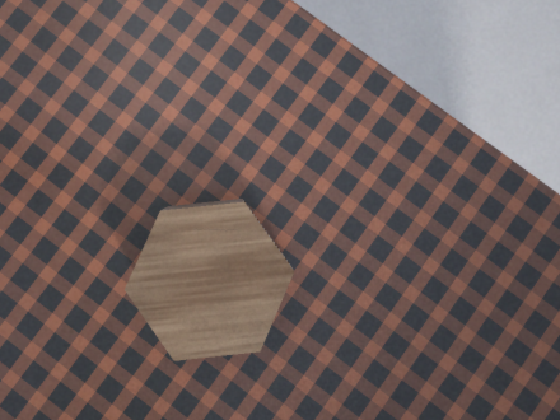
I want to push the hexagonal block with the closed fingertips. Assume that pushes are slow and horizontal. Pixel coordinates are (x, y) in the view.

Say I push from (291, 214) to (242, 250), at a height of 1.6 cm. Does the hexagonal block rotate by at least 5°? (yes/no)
no
